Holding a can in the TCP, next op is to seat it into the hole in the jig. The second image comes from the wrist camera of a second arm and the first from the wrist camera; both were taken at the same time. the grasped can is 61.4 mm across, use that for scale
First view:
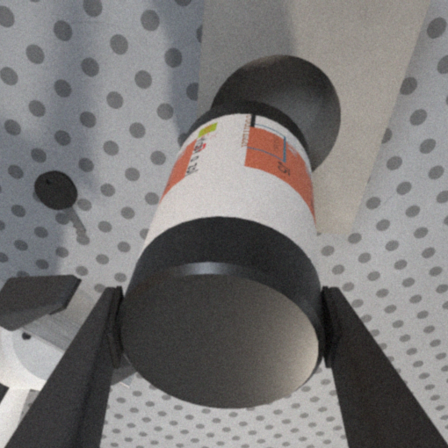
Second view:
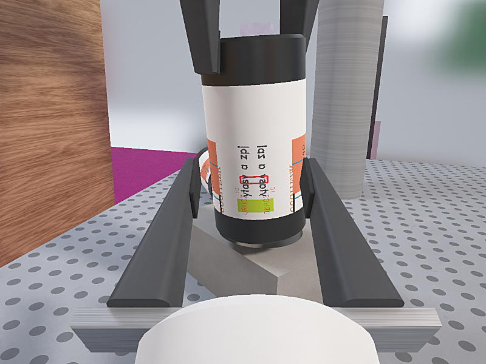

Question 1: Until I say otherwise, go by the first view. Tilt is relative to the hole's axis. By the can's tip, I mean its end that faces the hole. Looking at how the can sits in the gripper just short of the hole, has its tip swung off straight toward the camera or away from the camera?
Its tip has swung 1.9° away from the camera.
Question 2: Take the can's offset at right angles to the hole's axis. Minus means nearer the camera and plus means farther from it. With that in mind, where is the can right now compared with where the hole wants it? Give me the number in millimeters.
+9.3 mm
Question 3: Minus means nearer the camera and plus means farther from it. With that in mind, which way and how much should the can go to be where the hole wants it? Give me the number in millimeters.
-9.3 mm
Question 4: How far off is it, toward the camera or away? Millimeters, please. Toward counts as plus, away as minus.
-9.3 mm
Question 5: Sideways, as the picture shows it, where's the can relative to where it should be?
Too far left
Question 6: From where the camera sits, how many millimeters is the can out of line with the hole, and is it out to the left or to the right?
16.6 mm, to the left
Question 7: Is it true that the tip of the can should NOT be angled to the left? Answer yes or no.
no
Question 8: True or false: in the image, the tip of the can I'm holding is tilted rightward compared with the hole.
True
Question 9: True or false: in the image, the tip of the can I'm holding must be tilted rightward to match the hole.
False
